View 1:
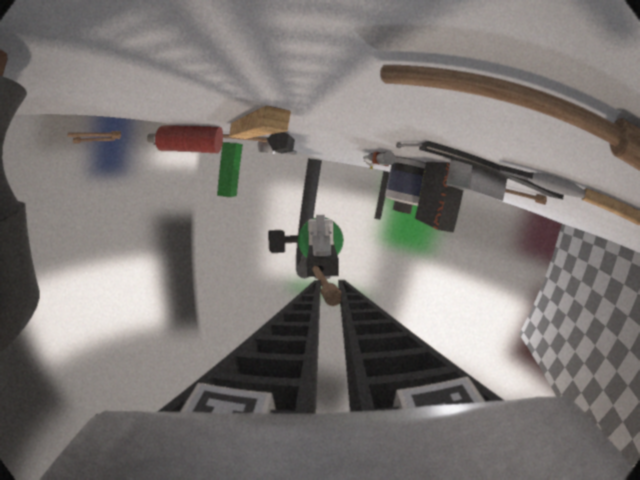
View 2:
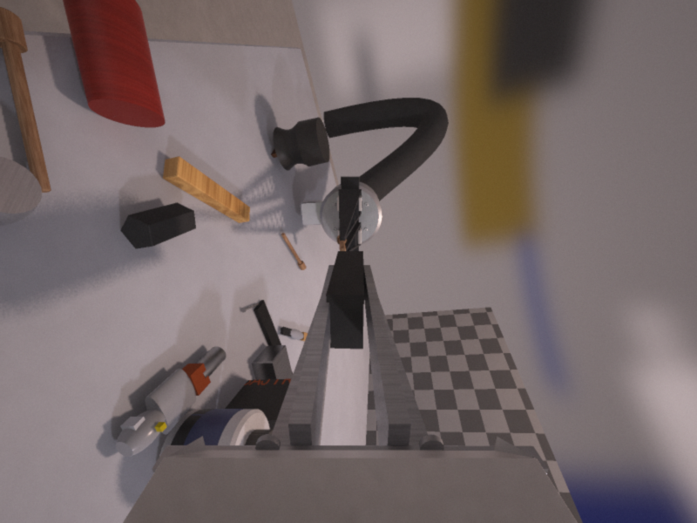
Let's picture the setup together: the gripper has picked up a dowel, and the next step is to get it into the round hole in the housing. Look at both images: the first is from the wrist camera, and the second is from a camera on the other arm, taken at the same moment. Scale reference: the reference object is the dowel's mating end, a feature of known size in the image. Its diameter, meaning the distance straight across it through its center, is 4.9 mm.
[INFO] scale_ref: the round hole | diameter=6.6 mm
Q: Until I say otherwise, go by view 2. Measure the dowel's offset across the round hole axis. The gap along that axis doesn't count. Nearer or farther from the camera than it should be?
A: nearer
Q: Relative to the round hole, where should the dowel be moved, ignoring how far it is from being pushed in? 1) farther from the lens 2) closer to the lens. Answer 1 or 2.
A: 1
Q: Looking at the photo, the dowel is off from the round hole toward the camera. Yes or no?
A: Yes
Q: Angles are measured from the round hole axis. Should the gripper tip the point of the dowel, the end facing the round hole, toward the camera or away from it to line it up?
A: Away from it
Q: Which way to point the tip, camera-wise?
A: Away from the camera.
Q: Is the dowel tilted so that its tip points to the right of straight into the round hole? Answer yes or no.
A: yes
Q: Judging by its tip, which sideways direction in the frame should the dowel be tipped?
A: Left
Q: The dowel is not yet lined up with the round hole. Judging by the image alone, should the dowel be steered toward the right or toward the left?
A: Toward the right
